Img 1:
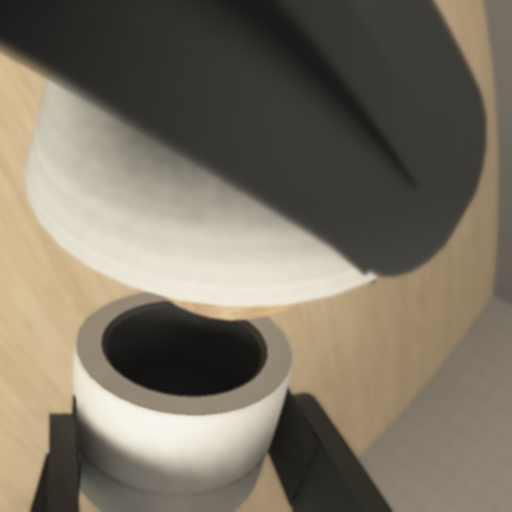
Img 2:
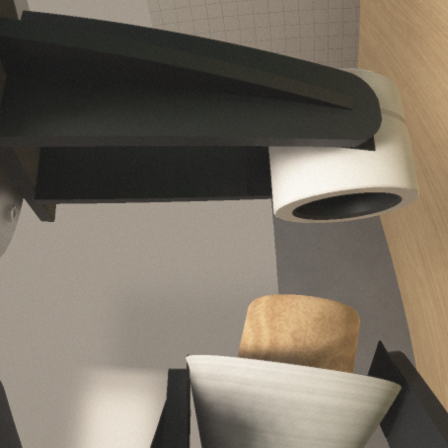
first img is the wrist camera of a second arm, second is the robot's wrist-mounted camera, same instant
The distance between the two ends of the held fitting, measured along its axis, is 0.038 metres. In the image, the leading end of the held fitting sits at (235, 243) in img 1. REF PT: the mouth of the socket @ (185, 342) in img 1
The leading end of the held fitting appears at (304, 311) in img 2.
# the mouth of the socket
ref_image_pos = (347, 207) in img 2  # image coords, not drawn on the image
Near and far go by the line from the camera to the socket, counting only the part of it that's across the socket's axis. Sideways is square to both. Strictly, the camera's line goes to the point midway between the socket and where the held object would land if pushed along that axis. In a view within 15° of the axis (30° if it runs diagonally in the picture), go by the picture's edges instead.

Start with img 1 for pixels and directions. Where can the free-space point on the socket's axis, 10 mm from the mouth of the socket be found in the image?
(191, 294)
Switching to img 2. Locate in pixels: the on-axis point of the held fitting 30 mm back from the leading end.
(280, 432)
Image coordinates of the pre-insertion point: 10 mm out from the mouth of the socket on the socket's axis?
(350, 245)
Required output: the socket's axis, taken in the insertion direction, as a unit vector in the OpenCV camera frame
[0.00, -0.95, 0.32]
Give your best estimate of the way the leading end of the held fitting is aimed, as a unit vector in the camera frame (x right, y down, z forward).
[0.26, -0.82, 0.50]
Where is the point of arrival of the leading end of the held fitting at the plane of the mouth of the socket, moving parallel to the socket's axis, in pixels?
(298, 208)
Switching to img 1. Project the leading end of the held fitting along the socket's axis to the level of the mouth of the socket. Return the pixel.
(210, 392)
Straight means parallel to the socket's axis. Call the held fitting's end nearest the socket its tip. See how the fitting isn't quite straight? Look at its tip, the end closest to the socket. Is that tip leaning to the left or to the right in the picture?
Right
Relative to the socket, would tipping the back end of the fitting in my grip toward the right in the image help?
Yes
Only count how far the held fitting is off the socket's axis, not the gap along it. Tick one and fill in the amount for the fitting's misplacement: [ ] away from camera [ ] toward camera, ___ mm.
Toward camera, 13.0 mm
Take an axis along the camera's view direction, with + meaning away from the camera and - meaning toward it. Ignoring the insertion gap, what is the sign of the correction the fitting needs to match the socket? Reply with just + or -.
+
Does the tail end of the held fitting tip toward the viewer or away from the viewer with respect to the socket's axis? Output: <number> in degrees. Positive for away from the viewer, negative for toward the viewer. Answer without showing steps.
-19
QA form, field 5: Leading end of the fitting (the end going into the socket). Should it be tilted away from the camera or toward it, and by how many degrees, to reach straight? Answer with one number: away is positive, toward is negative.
-19°
